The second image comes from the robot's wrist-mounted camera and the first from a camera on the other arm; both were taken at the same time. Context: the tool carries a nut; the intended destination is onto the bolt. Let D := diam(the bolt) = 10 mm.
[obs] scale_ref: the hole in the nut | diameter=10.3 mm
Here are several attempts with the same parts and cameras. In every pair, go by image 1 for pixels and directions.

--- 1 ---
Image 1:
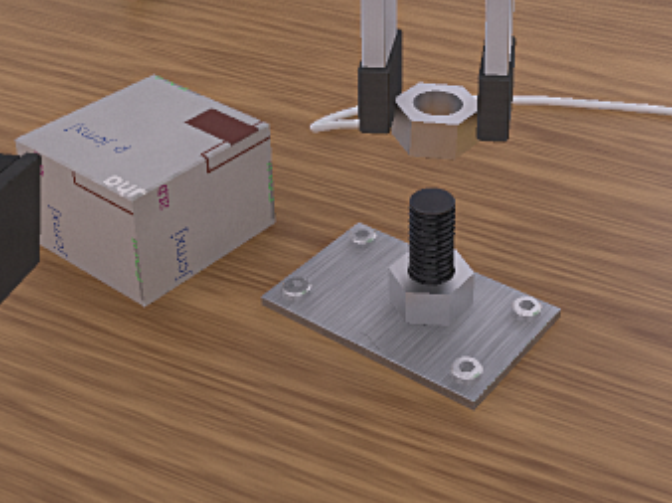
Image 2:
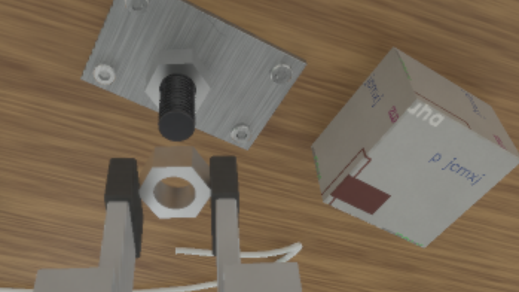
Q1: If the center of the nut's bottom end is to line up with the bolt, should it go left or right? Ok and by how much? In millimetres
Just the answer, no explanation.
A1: Left, 1 mm
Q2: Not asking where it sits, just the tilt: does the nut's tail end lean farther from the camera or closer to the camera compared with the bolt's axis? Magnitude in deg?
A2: 0 degrees
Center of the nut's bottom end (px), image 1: (435, 138)
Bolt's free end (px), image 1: (432, 199)
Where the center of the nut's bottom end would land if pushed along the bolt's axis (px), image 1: (435, 185)

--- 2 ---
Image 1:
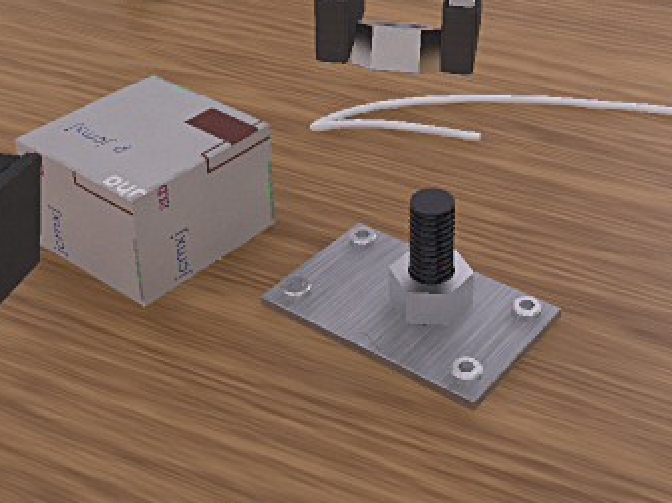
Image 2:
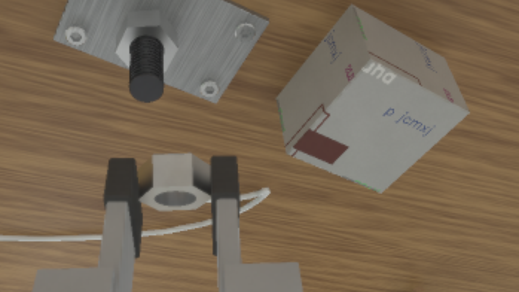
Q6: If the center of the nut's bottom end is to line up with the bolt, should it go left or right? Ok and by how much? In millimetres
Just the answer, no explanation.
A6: Right, 7 mm
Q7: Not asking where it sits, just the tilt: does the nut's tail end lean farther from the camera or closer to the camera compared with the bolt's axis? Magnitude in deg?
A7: Farther, 21 degrees
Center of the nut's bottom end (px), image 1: (398, 67)
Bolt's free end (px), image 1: (432, 199)
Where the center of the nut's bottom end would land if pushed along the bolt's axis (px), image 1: (398, 196)

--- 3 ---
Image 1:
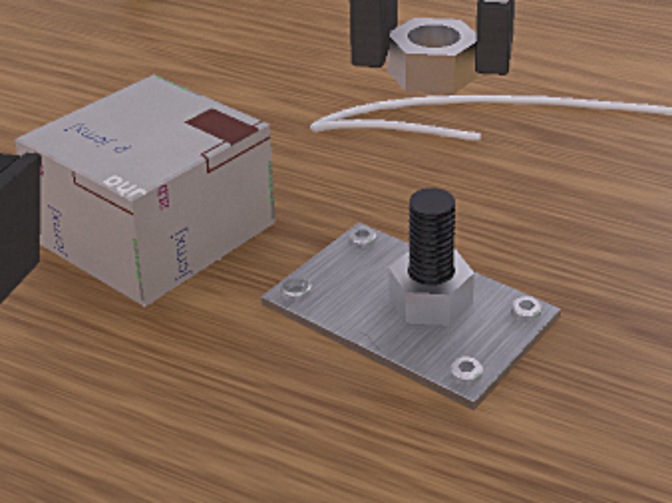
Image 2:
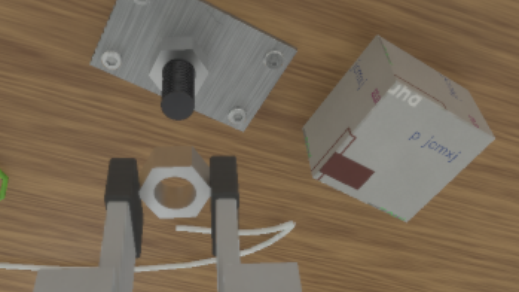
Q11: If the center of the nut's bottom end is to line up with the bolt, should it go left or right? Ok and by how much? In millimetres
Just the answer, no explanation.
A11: 0 mm
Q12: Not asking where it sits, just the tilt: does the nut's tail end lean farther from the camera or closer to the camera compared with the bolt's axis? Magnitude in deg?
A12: 0 degrees
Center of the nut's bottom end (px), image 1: (433, 74)
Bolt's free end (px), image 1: (432, 199)
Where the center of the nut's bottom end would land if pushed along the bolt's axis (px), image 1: (432, 199)

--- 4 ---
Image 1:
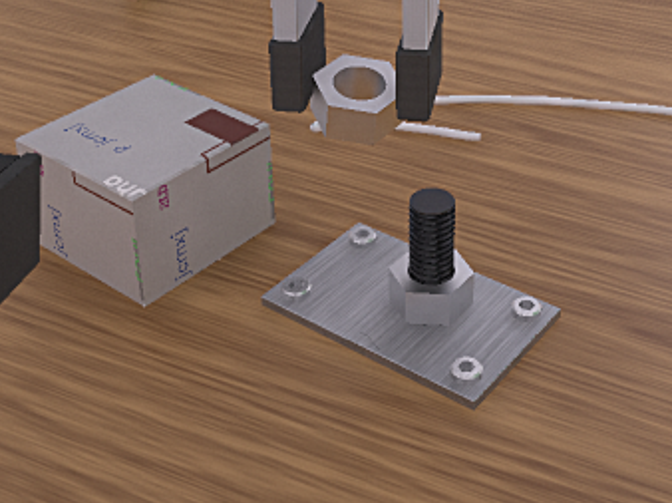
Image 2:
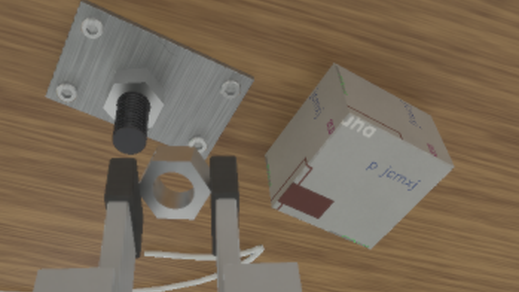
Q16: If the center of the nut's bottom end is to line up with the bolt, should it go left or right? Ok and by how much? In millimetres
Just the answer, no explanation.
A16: Right, 15 mm
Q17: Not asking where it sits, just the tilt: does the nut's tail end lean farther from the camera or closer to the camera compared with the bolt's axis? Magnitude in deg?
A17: Closer, 11 degrees
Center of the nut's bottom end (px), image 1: (356, 116)
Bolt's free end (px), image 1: (432, 199)
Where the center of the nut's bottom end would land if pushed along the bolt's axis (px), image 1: (358, 208)

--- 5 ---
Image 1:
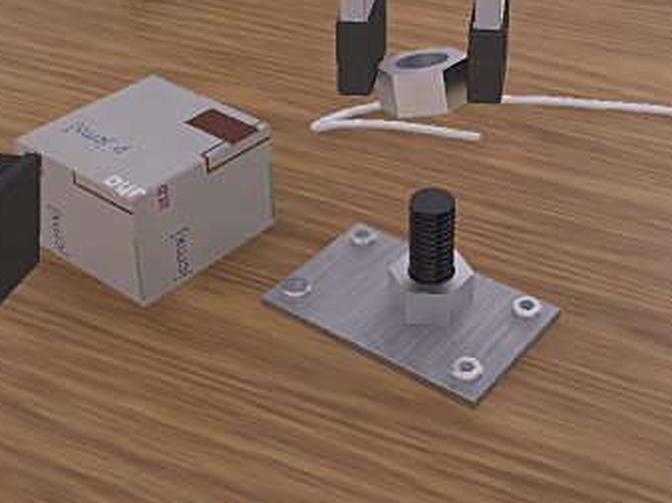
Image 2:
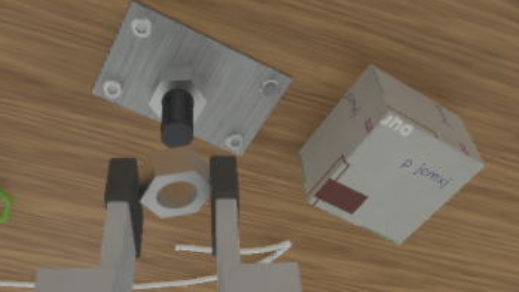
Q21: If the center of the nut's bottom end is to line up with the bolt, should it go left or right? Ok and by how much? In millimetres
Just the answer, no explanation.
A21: Right, 1 mm
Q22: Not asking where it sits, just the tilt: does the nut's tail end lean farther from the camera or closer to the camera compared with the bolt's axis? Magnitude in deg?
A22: Farther, 12 degrees
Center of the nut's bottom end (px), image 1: (428, 103)
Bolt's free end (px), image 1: (432, 199)
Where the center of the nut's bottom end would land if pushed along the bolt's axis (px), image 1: (427, 228)
